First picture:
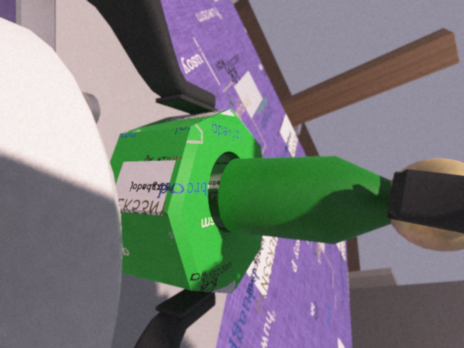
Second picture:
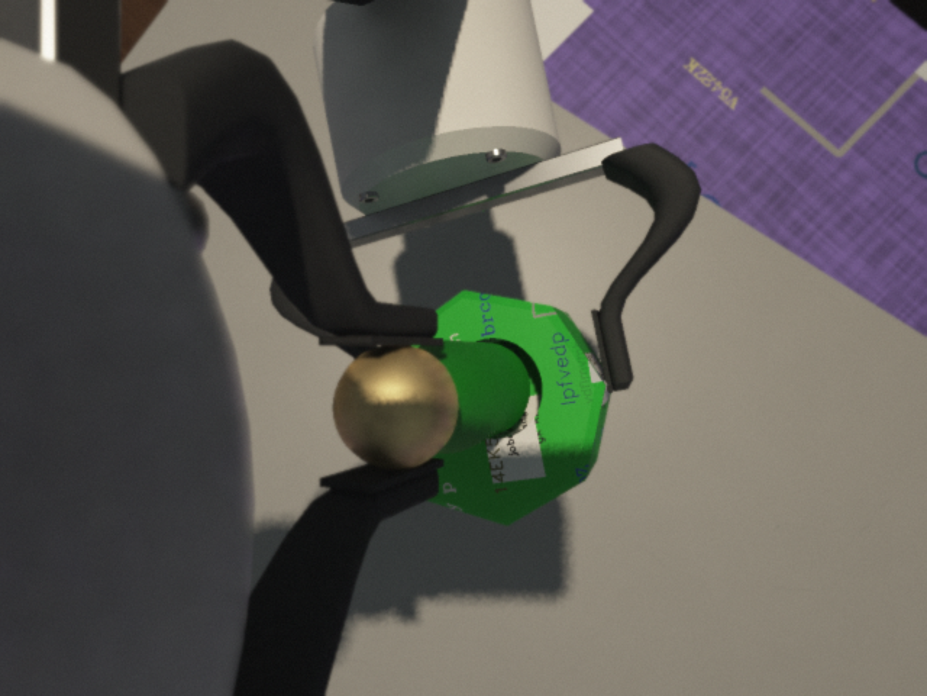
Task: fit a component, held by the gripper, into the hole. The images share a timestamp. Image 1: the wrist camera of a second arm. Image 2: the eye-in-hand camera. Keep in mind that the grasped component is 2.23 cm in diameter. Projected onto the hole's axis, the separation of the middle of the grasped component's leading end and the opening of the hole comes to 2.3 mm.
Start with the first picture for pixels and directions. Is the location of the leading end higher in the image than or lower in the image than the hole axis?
lower

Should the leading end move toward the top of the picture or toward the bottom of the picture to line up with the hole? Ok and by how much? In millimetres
up, 1.0 mm
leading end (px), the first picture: (236, 195)
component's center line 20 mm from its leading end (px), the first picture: (301, 198)
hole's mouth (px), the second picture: (492, 388)
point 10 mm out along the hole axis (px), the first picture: (260, 192)

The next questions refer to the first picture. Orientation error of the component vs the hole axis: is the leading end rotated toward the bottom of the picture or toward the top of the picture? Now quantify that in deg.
0 degrees
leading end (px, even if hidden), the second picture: (486, 388)
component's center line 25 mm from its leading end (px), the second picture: (450, 395)
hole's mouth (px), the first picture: (230, 191)
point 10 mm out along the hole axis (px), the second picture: (480, 390)
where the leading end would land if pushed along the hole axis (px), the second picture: (488, 387)
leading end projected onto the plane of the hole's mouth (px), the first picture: (229, 194)
